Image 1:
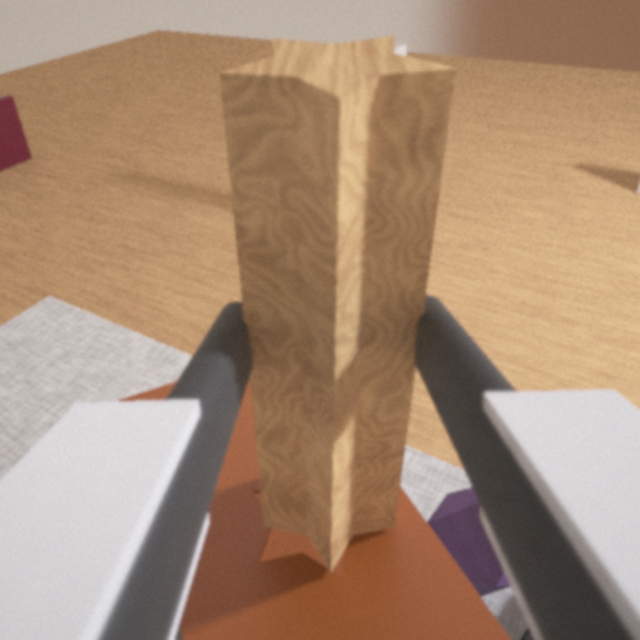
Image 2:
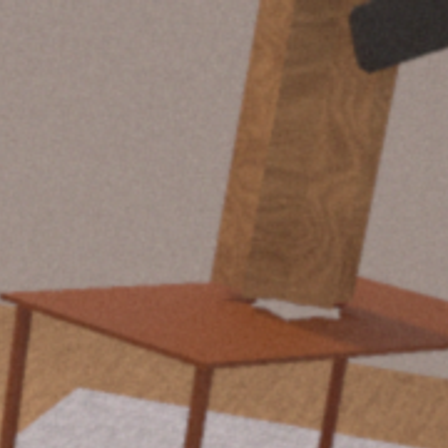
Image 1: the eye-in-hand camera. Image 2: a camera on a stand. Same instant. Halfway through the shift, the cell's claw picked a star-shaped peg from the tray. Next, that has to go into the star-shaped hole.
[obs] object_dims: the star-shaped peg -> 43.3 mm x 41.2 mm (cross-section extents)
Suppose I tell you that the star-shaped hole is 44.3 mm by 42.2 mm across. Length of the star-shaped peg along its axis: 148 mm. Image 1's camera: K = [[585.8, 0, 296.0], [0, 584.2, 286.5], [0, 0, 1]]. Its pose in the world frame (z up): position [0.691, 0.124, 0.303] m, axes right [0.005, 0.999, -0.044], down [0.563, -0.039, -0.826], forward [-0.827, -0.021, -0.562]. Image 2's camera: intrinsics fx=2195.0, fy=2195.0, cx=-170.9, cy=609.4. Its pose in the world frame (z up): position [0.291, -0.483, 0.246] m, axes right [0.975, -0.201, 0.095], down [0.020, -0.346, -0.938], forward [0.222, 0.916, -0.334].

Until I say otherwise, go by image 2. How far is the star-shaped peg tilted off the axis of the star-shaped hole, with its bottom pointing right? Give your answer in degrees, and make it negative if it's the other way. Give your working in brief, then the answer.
Bottom at (282, 294)
50 mm back along its center line: (314, 126)
If it were straight, that would be at (310, 126)
The difference has a component of 3.8 px right
At about 3.47 px/mm, that's 3.8 / 3.47 = 1.1 mm
Its rear end leans asin(1.1 / 50) = 1° that way, so its bottom points left
=> -1
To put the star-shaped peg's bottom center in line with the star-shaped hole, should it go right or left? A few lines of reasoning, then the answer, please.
Bottom at (282, 294), star-shaped hole at (296, 306)
Gap along the axis ≈ 2.0 mm
Pushed straight in, it lands at (281, 301)
Its miss has a component of 15.7 px left
Scale that way ≈ 3.39 px/mm
Offset = 15.7 / 3.39 = 4.6 mm
=> right
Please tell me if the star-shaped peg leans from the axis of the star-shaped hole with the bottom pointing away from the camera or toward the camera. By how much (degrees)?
toward, 2°
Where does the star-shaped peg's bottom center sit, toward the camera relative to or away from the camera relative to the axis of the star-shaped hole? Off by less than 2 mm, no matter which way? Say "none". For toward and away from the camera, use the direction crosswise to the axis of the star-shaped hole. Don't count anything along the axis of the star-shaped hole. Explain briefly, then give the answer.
Image 2: bottom at (282, 294), star-shaped hole at (296, 306)
Image 1: bottom at (328, 507), star-shaped hole at (310, 517)
Let g be the gap along the axis, d the offset away from image 2's camera, and s the offset to the right in image 2
s ≈ -4.6 mm
In image 2 it looks 2.9 mm out along the axis: 0.98 g + 0.18 d = 2.9
In image 1 it looks 6.5 mm across the axis (right is positive): 0.9 d - 0.44 s = 6.5
Solving: g = 2.0 mm, d = 5.0 mm
=> away
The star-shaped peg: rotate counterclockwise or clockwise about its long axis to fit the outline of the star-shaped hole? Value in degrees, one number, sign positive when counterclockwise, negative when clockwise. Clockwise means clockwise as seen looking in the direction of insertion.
25
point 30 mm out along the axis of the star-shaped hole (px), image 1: (307, 459)
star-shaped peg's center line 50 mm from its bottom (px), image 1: (330, 407)
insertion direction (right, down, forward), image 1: [0.04, 0.83, 0.56]
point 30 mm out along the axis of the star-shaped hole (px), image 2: (313, 205)
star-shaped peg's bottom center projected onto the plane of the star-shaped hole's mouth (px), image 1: (328, 511)
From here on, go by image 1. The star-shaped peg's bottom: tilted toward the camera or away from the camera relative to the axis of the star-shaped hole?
away
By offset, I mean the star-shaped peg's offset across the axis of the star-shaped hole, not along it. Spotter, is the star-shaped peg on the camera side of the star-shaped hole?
No
